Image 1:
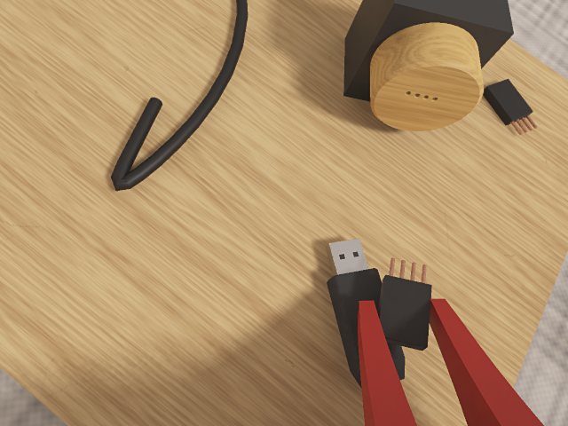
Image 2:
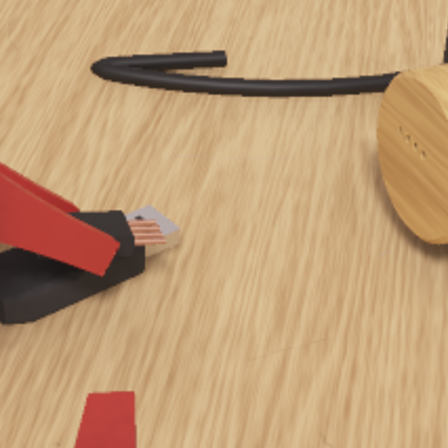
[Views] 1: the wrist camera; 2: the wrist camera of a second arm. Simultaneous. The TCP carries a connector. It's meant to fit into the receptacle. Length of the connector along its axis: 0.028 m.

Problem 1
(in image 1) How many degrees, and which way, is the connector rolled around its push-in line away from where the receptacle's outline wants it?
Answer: 13° counterclockwise.
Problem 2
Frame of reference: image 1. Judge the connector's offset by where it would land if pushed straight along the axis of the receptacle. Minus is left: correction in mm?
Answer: 7.3 mm
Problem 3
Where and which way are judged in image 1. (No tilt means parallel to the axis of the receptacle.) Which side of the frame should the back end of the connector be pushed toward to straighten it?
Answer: Right
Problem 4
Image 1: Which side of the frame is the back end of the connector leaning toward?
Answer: Left
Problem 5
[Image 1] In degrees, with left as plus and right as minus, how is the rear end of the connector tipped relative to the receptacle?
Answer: +7°
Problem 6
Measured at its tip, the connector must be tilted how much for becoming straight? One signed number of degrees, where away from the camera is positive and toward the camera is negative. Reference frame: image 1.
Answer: -8°
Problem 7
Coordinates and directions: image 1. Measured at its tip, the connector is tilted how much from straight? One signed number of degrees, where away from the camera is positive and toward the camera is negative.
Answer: +8°
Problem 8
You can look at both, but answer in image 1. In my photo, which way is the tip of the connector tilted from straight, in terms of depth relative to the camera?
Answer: Away from the camera
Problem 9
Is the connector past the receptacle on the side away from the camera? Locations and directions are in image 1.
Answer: Yes
